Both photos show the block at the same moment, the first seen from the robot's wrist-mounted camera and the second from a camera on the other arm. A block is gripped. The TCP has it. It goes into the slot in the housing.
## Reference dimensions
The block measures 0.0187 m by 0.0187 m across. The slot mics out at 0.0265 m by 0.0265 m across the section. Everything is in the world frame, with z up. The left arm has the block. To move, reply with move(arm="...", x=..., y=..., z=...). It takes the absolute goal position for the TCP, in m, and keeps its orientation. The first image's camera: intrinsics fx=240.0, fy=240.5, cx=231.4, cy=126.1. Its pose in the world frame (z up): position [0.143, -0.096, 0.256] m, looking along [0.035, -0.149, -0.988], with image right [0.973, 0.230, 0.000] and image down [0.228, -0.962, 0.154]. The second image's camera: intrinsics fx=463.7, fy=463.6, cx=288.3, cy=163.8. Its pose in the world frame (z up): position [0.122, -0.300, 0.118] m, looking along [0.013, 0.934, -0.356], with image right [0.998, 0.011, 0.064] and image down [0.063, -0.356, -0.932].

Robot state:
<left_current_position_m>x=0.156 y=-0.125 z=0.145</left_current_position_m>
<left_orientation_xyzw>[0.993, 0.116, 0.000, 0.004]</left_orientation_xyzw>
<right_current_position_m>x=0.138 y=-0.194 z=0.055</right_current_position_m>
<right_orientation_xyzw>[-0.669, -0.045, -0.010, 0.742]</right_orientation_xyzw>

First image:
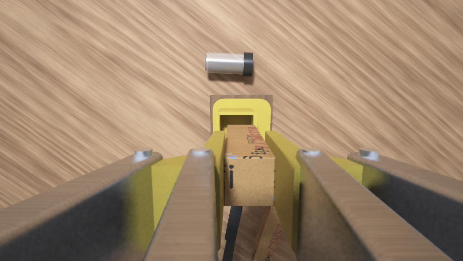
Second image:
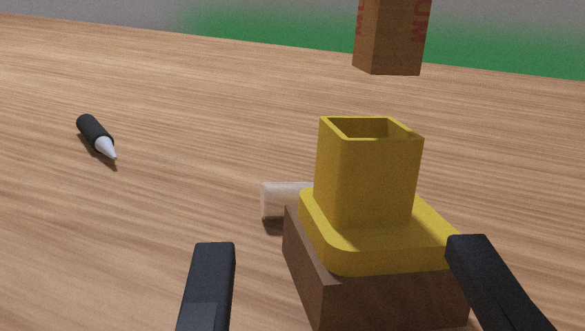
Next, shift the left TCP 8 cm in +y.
move(arm="left", x=0.156, y=-0.045, z=0.145)
